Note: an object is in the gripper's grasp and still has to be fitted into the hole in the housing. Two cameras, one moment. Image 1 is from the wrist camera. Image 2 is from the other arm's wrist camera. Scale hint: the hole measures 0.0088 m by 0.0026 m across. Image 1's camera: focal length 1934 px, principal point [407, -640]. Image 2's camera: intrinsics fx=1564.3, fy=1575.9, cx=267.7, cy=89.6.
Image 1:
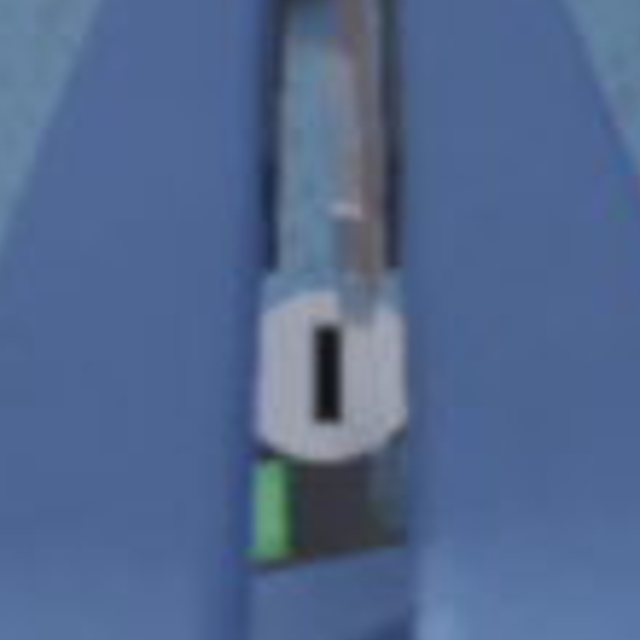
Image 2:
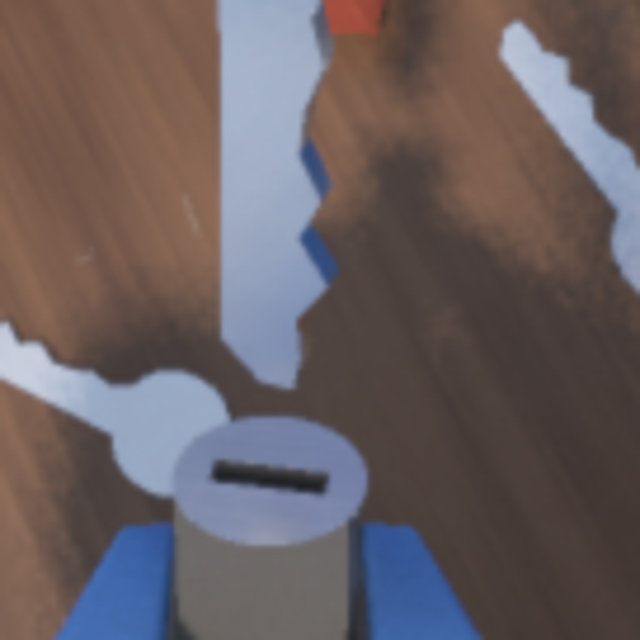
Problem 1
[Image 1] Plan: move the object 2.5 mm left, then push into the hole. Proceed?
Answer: No. Swing the object's rear end 3° right, pivoting on its tip. Roll it 11° counterclockwise, as seen from its rear end. Then make that move, and slide it straight in.

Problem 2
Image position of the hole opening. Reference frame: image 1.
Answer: [327, 372]

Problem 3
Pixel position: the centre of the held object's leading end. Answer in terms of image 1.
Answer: [359, 314]

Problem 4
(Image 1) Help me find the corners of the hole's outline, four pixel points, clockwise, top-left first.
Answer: [311, 322], [343, 322], [343, 423], [310, 424]

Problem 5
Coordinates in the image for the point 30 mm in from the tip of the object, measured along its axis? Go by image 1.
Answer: [342, 35]

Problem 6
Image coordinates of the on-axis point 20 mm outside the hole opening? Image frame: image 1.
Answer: [326, 195]

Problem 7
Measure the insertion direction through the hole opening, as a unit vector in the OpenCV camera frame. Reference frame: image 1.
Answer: [-0.02, 0.89, 0.45]

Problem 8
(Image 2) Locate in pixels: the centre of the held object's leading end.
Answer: [282, 375]

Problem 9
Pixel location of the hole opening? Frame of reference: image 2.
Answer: [269, 477]

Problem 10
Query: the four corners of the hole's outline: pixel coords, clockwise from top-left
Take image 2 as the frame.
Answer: [215, 459], [330, 473], [325, 496], [208, 481]

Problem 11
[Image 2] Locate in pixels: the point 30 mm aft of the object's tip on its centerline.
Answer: [287, 4]

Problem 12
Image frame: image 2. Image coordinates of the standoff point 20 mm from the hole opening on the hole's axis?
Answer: [267, 244]

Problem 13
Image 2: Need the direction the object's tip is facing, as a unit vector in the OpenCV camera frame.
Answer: [-0.01, 0.88, 0.47]

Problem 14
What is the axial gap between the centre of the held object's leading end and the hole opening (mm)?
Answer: 7.4 mm

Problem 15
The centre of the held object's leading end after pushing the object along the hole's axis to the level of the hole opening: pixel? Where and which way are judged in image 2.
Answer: [282, 457]

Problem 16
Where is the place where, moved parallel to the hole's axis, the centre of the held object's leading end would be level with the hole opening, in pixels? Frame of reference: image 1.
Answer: [358, 377]
